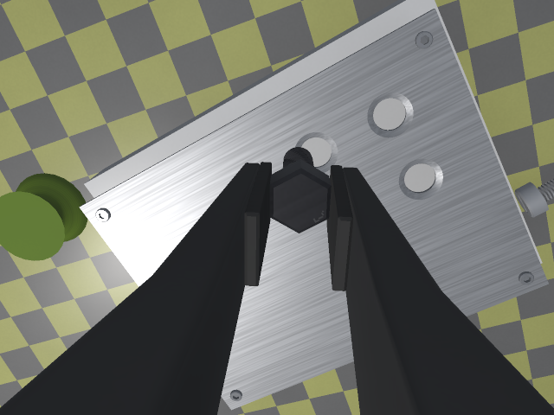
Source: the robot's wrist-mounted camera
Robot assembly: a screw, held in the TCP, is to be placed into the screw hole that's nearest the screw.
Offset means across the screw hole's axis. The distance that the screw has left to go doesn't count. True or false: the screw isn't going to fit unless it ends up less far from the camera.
False

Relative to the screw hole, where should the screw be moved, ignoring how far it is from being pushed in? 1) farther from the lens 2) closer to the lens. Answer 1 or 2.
1

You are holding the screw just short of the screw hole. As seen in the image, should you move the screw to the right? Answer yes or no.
Yes

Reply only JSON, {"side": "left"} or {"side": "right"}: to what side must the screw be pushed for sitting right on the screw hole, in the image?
{"side": "right"}

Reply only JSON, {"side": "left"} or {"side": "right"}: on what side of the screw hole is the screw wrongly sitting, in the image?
{"side": "left"}

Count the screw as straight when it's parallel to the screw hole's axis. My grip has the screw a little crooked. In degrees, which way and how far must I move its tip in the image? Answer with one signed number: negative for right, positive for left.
-2.0°

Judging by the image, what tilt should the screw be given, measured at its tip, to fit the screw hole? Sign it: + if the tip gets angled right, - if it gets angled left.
2.0°

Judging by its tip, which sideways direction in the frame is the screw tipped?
Left
